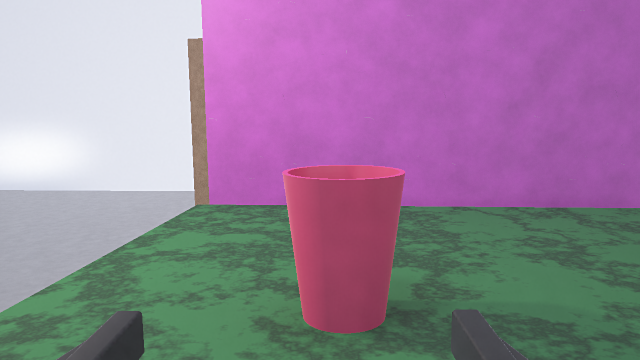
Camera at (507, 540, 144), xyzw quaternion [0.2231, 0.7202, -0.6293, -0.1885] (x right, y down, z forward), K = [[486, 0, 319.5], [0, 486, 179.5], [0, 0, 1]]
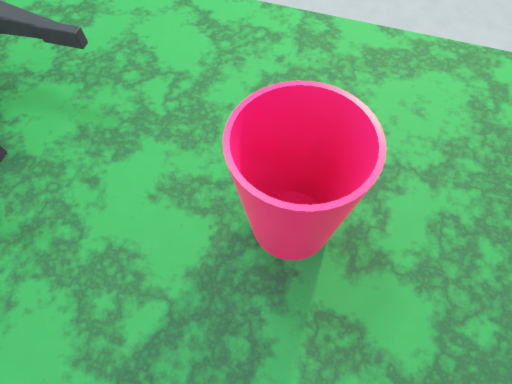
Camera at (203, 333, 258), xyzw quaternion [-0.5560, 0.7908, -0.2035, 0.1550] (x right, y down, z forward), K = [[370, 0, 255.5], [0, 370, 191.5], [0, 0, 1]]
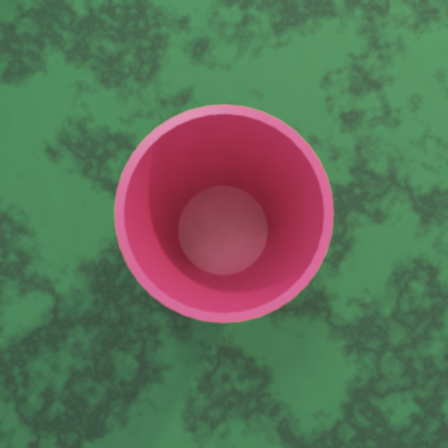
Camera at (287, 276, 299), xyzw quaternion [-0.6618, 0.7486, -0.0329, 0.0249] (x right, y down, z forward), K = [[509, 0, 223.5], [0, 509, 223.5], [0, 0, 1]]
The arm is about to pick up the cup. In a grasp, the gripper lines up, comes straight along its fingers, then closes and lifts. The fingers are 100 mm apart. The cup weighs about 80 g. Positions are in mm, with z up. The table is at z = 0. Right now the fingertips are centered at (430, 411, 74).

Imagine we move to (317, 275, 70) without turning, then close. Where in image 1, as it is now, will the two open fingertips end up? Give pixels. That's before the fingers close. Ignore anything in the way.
(262, 222) and (408, 221)

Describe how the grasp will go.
It's held firmly, and lifts cleanly.

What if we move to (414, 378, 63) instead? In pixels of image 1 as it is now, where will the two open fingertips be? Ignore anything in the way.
(165, 316) and (413, 315)

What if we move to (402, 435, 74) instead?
(253, 337) and (570, 336)

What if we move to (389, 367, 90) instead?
(211, 238) and (437, 237)

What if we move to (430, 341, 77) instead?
(102, 267) and (327, 266)

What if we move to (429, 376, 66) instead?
(124, 317) and (382, 316)

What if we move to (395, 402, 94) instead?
(230, 248) and (496, 247)
